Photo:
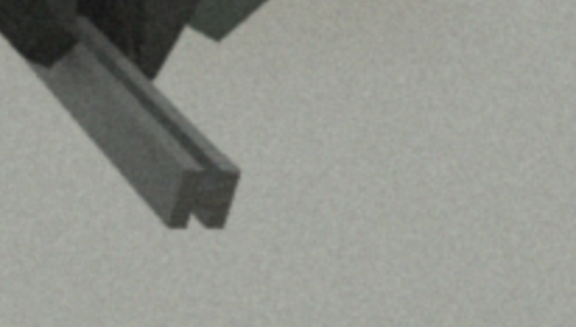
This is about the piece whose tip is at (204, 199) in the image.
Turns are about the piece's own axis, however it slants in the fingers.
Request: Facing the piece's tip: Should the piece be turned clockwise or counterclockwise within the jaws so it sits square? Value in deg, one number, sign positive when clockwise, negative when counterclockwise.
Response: 19
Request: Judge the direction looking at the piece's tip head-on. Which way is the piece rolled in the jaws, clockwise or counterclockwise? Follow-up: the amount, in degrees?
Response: counterclockwise, 19°
